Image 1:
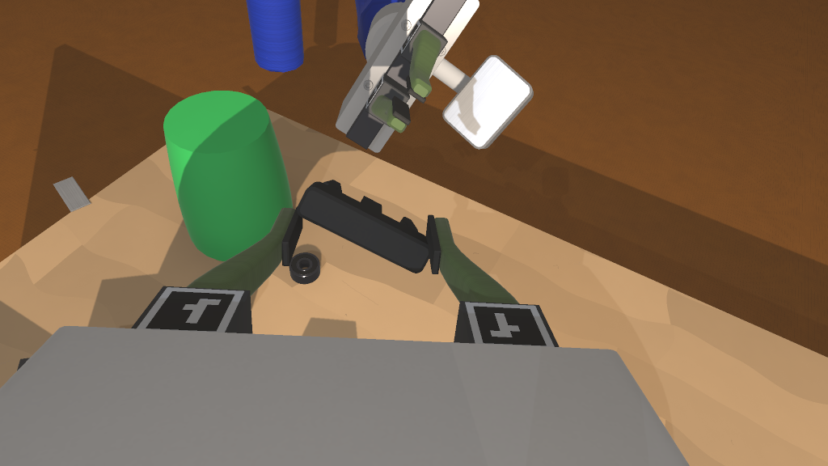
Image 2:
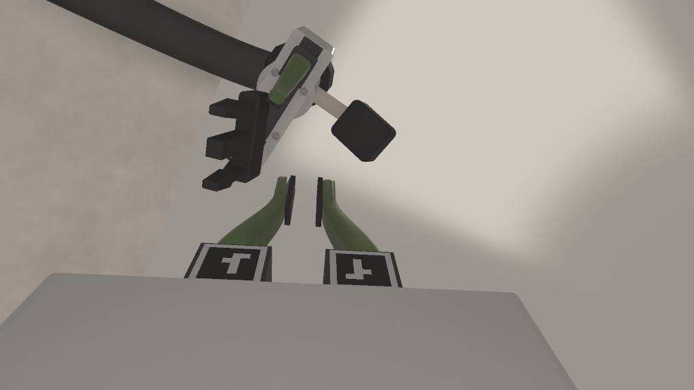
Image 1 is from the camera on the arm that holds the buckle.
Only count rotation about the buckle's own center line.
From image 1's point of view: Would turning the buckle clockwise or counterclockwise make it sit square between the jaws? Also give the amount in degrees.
23.9° counterclockwise
